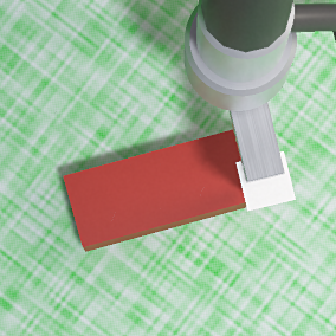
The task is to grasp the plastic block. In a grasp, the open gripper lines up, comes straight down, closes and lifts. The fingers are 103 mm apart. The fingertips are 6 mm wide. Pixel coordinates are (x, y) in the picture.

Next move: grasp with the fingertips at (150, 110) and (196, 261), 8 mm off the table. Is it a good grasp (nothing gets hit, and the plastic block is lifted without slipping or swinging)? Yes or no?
Yes
